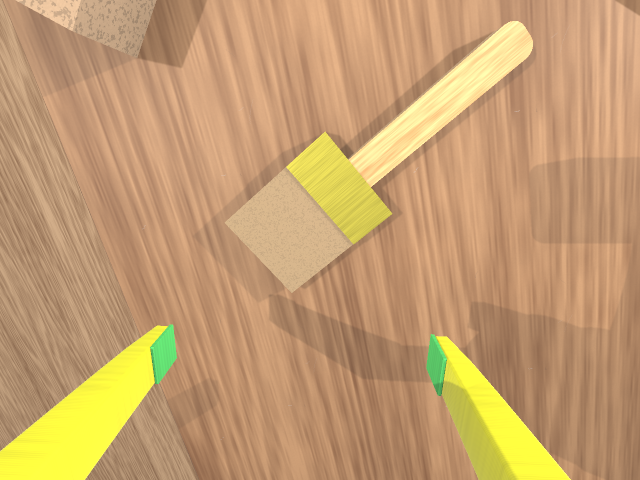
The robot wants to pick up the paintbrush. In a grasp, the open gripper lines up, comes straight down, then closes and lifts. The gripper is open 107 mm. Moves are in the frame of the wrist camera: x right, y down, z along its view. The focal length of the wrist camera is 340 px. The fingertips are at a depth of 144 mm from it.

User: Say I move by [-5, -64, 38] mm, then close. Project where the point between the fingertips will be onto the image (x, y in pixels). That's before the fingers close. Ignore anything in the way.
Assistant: [296, 203]

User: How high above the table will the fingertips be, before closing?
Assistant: 8 mm

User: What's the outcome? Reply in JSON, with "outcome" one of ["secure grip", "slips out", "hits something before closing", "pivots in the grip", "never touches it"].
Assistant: {"outcome": "secure grip"}
